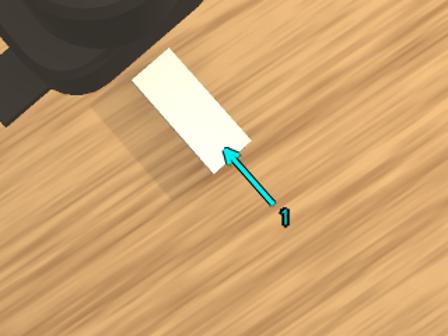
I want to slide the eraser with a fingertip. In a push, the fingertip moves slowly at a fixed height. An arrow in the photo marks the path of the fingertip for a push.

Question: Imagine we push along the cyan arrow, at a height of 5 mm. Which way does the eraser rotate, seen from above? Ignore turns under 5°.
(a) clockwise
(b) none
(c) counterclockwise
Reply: b
